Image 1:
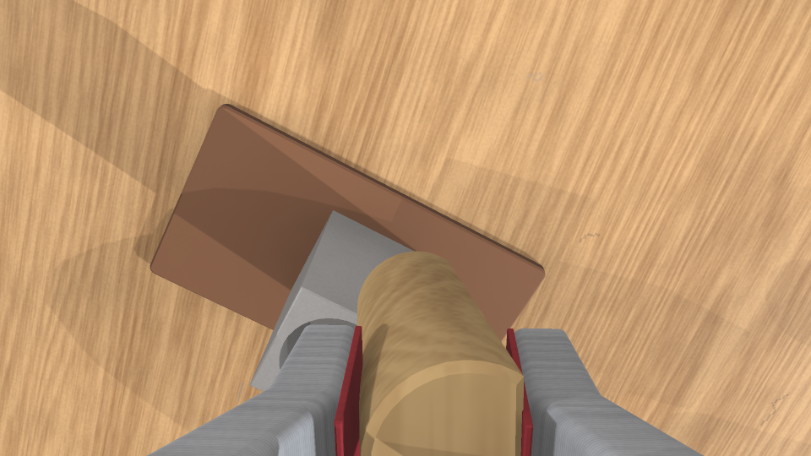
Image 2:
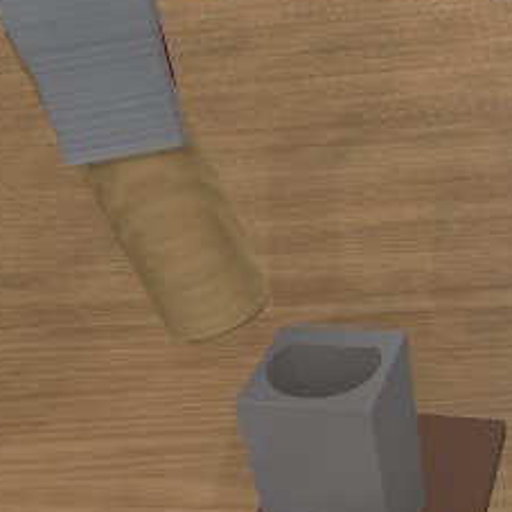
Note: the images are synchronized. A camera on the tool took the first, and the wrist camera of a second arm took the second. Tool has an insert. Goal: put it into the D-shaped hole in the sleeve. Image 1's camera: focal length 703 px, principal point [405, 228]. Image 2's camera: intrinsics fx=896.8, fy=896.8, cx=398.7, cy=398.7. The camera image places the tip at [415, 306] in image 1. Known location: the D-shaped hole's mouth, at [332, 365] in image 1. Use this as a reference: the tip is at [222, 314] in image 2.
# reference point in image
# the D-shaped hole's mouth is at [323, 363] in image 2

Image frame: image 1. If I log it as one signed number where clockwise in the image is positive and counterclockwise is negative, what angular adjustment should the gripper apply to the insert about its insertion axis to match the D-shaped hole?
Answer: 28.2°
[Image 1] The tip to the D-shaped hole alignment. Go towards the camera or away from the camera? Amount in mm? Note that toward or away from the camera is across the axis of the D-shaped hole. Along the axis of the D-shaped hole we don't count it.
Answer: Away, 22.8 mm
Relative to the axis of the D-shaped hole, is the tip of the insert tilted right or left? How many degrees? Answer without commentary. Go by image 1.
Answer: Left, 4.5 deg
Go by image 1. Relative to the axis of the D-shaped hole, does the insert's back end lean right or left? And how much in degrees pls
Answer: Right, 4.5 deg
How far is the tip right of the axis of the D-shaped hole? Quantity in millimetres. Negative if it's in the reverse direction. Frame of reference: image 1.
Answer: 16.6
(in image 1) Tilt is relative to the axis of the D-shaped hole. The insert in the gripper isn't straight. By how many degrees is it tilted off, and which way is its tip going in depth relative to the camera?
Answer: 13.1°, tip away from the camera
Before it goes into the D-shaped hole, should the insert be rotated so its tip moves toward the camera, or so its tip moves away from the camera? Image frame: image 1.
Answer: It should be rotated so its tip moves toward the camera.
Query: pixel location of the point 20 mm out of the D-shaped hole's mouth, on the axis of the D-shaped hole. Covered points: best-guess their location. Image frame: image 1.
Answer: [319, 416]
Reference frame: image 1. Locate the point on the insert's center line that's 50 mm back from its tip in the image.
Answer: [443, 394]
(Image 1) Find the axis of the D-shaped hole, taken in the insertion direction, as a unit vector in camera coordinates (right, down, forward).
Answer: [0.04, -0.36, 0.93]
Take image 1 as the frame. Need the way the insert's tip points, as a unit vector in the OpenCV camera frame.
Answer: [-0.07, -0.16, 0.98]
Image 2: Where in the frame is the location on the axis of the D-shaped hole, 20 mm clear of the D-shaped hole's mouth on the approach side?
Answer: [308, 285]
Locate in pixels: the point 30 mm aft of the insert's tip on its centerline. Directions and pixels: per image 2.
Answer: [163, 198]
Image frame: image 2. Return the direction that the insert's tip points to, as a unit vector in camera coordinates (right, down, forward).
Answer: [0.33, 0.80, 0.51]
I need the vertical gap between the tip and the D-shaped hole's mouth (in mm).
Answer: 6.3 mm
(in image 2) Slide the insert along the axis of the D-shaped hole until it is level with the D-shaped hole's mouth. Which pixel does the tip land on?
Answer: [228, 337]
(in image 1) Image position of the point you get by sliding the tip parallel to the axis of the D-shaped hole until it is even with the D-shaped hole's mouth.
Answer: [415, 294]
